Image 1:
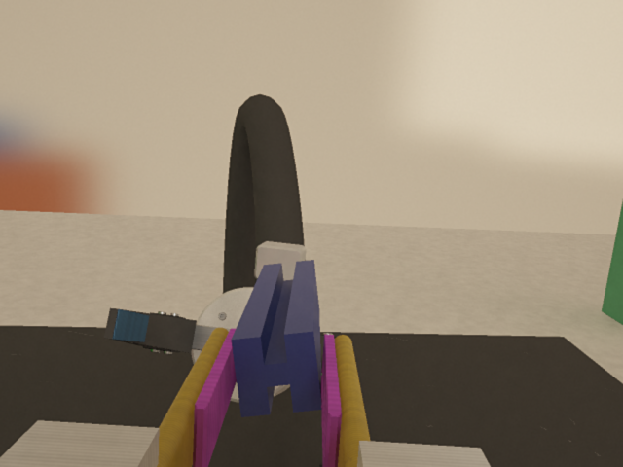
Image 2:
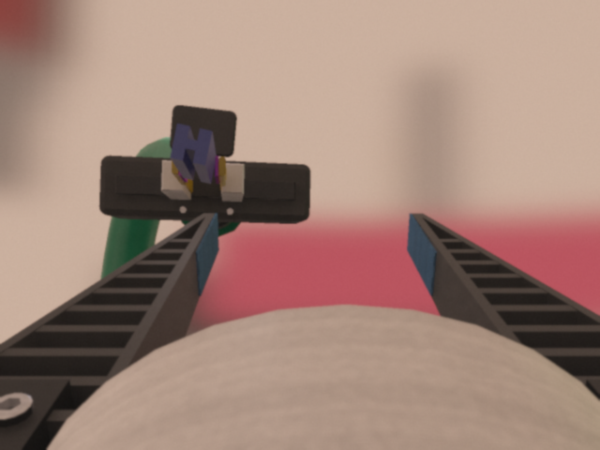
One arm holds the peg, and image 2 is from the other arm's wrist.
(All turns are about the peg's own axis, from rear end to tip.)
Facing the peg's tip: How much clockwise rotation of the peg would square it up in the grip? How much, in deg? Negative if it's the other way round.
-10
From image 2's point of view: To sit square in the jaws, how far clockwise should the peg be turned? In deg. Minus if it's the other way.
-10
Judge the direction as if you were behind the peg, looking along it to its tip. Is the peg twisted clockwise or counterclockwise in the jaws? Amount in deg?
counterclockwise, 10°
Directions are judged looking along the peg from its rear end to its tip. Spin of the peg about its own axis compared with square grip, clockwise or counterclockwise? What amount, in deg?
counterclockwise, 10°
